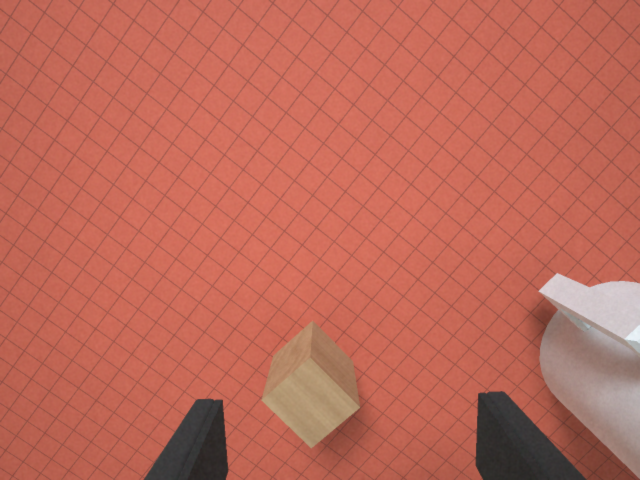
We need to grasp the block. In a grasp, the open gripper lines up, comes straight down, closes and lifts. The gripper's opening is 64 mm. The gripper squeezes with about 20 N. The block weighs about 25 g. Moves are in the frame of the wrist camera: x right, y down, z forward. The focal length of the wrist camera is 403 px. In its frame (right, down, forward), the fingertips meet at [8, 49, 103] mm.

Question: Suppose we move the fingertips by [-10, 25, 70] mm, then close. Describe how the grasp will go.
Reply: The fingers miss it, and close on air.

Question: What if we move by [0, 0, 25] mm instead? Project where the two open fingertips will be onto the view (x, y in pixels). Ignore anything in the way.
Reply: [243, 397] and [445, 392]
